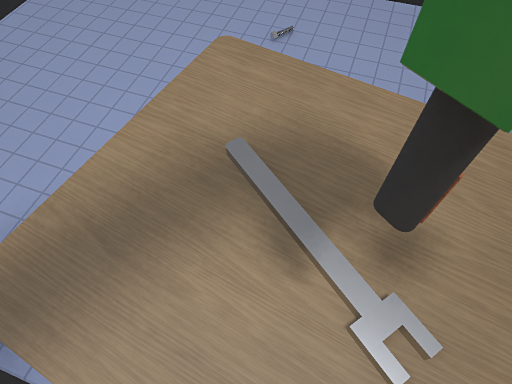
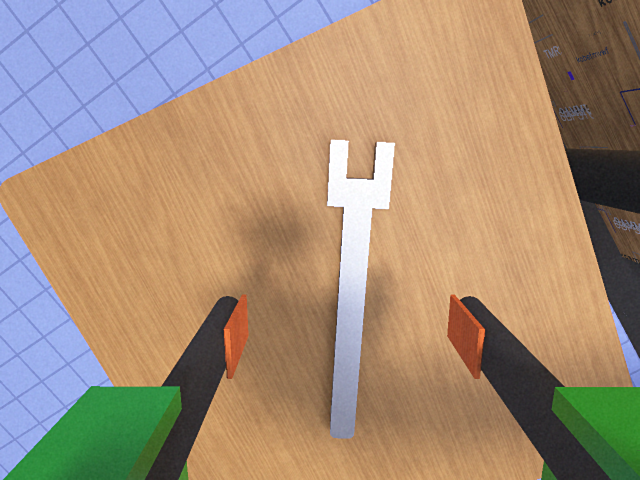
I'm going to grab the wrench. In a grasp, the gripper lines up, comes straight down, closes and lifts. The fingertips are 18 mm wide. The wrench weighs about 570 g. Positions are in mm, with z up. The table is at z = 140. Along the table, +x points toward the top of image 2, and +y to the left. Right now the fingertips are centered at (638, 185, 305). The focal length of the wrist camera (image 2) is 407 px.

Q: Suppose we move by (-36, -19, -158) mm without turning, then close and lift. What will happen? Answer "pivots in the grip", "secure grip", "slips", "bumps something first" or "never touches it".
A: secure grip

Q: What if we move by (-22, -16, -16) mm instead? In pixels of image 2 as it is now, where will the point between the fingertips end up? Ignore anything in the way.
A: (380, 346)

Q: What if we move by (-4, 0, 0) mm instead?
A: (347, 325)
